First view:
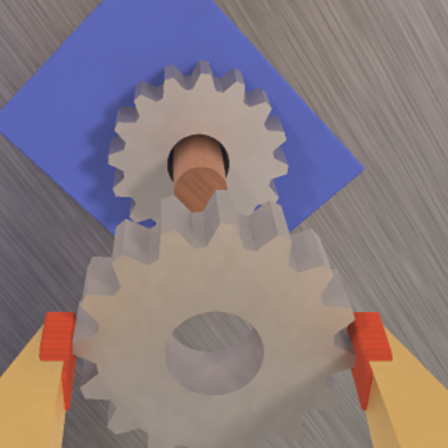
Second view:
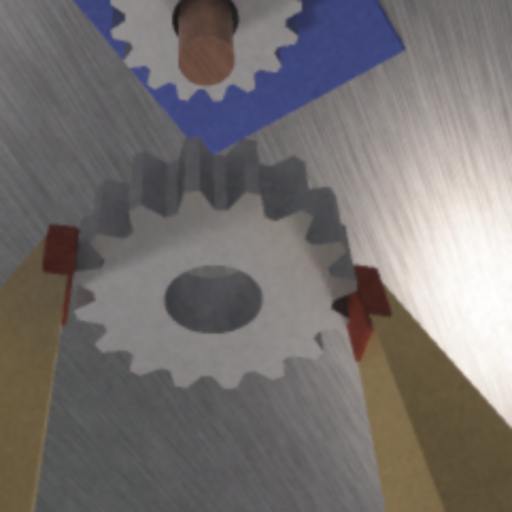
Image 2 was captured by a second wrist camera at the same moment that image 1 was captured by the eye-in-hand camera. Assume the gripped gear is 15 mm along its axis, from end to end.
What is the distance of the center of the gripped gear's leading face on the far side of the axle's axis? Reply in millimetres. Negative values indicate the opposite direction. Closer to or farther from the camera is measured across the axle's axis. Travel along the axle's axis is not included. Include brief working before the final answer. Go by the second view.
The second view: leading end at (211, 244), axle at (206, 61)
The first view: leading end at (210, 313), axle at (200, 192)
Let g be the gap along the axis, d the offset away from the second view's camera, and s the offset to the right in the second view
s ≈ 0.1 mm
In the second view it looks 33.9 mm out along the axis: 0.51 g + 0.86 d = 33.9
In the first view it looks 22.8 mm out along the axis: 0.37 g - 0.92 d + 0.11 s = 22.8
Solving: g = 64.5 mm, d = 1.2 mm
So: 1.2

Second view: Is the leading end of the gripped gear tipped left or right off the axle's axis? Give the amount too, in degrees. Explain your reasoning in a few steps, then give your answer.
Leading end at (211, 244)
10 mm back along its center line: (212, 282)
If it were straight, that would be at (213, 282)
The difference has a component of 0.2 px left
At about 5.54 px/mm, that's 0.2 / 5.54 = 0.0 mm
Its back end leans asin(0.0 / 10) = 0° that way
So: 0°

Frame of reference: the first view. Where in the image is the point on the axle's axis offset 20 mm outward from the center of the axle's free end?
(203, 224)

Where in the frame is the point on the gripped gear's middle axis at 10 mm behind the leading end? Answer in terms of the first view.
(213, 340)

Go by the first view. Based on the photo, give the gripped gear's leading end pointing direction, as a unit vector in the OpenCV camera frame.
[0.00, -0.50, 0.87]

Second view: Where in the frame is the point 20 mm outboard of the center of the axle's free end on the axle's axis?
(207, 107)

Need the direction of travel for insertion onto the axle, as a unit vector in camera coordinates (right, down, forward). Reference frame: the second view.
[0.02, -0.68, 0.73]

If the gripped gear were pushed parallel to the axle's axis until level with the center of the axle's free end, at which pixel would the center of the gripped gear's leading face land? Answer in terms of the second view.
(206, 66)

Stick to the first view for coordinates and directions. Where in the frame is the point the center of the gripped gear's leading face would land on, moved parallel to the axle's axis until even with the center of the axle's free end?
(199, 187)
